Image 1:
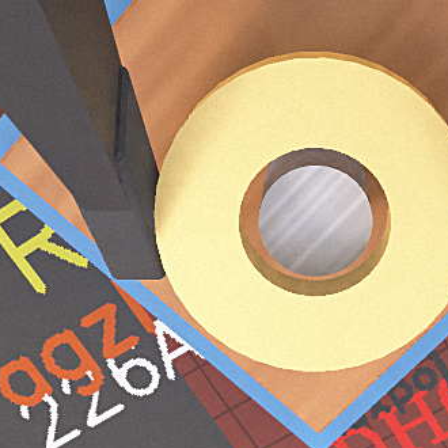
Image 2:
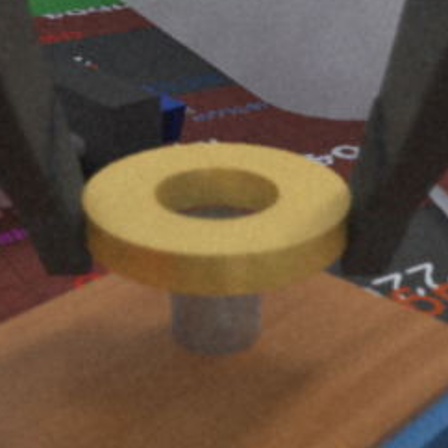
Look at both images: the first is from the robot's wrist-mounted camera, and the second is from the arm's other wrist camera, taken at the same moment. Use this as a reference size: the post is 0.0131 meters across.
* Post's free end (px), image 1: [315, 222]
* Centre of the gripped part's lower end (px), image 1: [314, 210]
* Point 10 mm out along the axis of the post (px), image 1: [315, 247]
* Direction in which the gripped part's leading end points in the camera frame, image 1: [0.00, -0.41, 0.91]
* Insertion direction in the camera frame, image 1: [0.00, -0.41, 0.91]
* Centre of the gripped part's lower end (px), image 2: [216, 231]
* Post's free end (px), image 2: [216, 227]
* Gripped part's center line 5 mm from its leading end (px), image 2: [216, 196]
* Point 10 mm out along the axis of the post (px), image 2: [216, 157]
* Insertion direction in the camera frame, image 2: [0.00, 0.82, 0.57]
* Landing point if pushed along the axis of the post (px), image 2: [216, 232]
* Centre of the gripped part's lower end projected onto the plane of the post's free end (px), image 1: [314, 210]
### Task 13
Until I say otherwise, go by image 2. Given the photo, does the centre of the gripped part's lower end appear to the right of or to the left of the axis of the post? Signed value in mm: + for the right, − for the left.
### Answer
0.1
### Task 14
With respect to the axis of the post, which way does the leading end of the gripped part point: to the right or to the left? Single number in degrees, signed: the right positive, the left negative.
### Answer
0
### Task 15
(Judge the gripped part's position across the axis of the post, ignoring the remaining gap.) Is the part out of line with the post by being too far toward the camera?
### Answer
Yes
